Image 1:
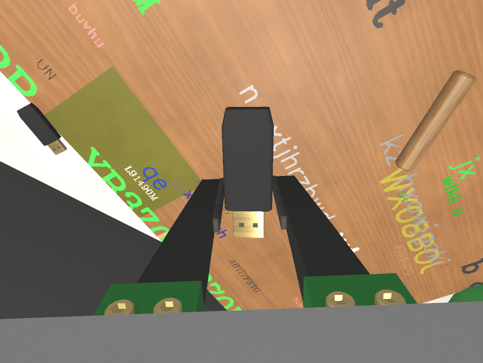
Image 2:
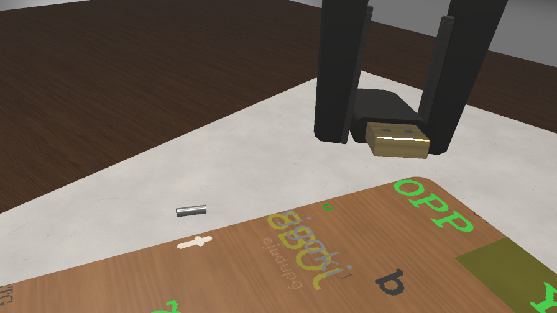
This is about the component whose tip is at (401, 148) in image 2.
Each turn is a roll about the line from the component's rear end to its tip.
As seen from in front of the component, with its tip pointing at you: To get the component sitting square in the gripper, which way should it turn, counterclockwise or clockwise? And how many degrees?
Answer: 4° clockwise
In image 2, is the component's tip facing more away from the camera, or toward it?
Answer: toward
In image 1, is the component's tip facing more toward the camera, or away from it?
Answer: away
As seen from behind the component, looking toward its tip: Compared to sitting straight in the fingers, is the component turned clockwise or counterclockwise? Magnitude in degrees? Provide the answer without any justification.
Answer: 4° clockwise
